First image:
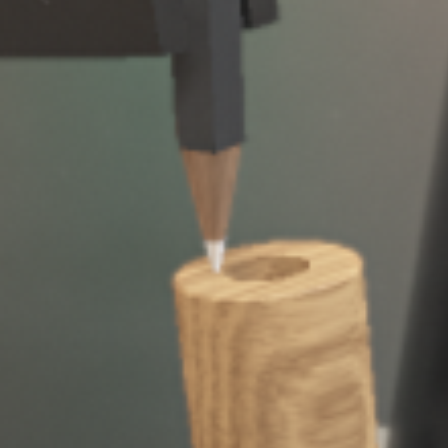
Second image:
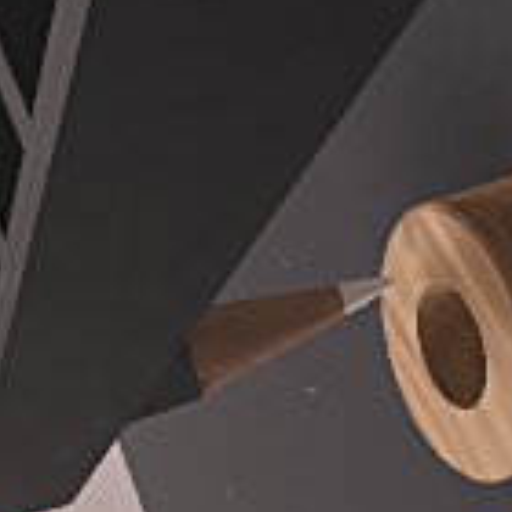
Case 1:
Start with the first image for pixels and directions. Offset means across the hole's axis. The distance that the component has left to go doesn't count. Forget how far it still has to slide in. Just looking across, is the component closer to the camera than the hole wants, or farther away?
closer
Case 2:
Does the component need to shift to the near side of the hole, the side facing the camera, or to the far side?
far
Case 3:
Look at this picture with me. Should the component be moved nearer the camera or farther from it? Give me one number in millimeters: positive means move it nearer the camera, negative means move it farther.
-4 mm
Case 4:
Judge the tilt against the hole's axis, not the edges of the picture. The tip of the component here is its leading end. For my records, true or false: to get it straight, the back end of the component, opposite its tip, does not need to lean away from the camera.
False
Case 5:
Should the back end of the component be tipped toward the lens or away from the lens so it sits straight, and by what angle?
Away from the lens, 14°
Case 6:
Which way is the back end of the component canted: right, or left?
It's canted right.
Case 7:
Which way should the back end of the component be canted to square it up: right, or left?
It should be canted left.
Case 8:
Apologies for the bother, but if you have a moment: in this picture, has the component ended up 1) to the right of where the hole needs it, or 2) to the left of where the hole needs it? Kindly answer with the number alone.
2
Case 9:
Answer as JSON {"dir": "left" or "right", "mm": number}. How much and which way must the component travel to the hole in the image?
{"dir": "right", "mm": 6}
